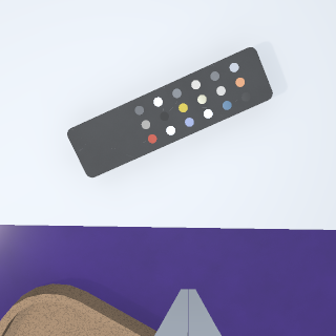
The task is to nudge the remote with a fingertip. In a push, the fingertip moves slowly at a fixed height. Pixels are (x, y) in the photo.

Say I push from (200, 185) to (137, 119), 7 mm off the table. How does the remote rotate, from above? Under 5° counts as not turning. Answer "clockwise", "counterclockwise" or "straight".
clockwise
